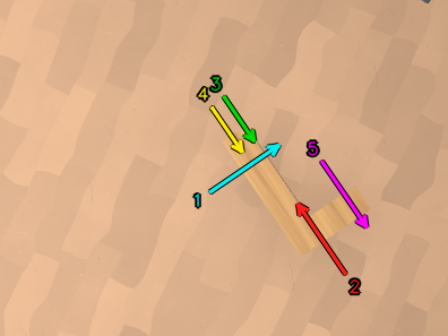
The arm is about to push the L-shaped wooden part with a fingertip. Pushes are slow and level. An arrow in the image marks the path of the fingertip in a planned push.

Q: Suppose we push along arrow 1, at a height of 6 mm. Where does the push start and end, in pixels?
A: From (210, 191) to (278, 145)

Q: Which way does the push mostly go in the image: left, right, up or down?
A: right

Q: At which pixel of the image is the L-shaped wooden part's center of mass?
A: (293, 198)

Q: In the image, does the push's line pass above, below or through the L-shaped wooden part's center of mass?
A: Above it

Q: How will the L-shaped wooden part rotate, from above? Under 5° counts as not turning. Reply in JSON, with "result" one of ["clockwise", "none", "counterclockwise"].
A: {"result": "clockwise"}
